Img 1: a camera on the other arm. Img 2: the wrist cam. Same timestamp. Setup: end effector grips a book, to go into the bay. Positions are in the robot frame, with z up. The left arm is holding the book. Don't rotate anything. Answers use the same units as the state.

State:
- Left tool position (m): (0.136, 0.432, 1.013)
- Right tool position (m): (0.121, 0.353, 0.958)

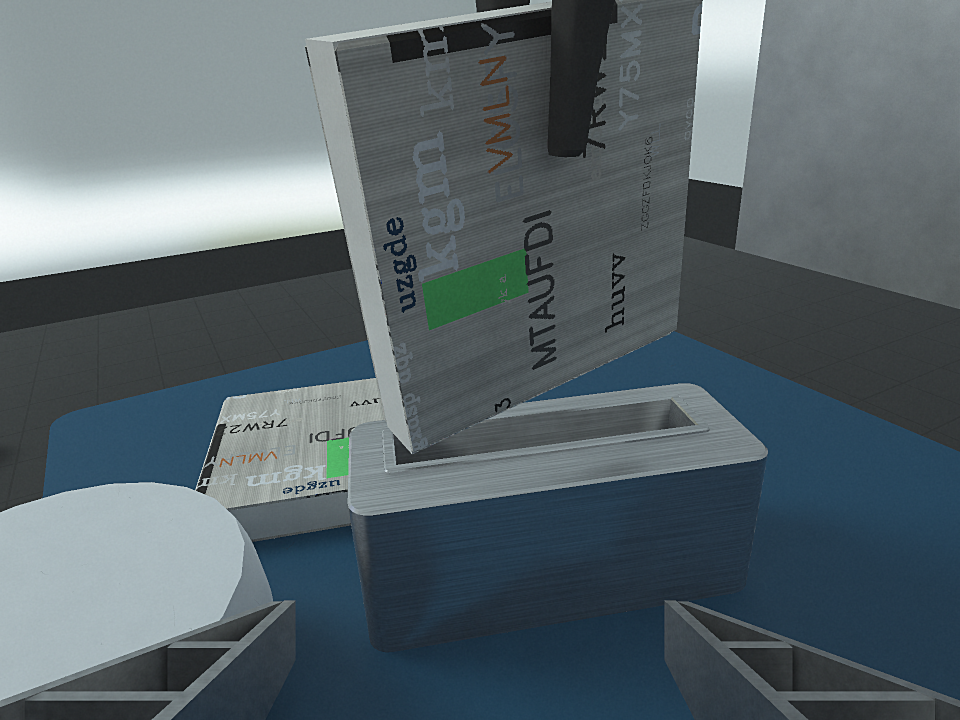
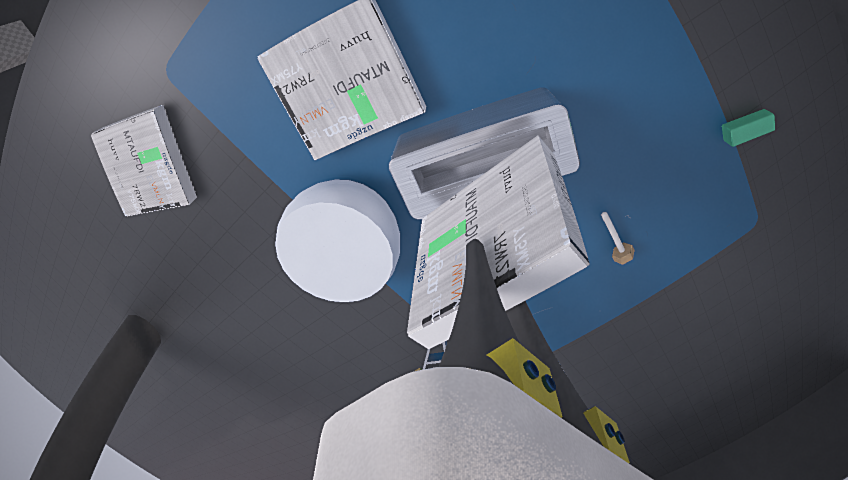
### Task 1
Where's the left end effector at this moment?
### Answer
(0.136, 0.432, 1.013)
